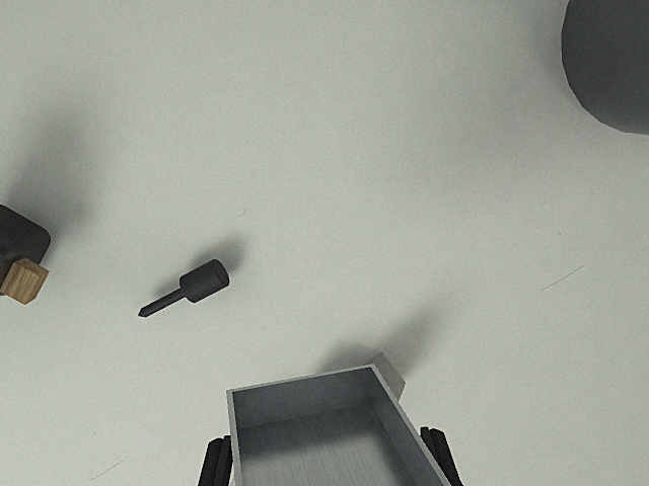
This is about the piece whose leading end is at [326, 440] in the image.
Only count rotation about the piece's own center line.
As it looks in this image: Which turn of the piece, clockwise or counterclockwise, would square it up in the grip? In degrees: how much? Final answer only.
12.8° clockwise
